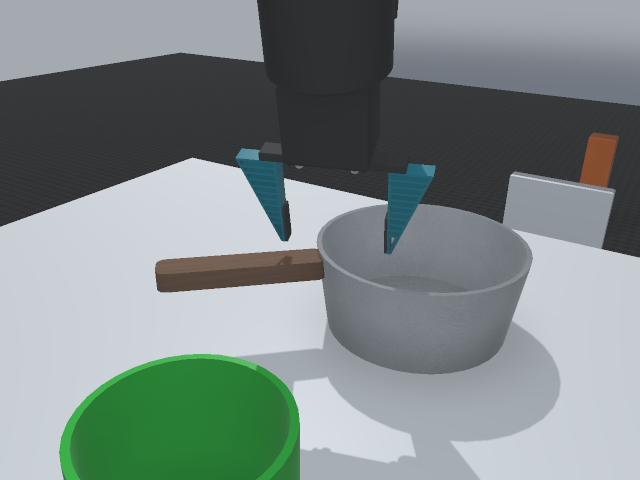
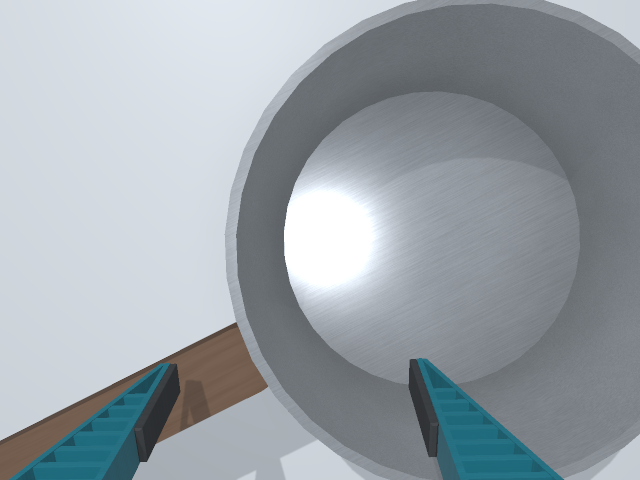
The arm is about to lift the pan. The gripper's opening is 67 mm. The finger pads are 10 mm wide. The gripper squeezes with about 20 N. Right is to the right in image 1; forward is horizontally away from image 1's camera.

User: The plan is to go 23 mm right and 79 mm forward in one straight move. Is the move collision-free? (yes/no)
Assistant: yes
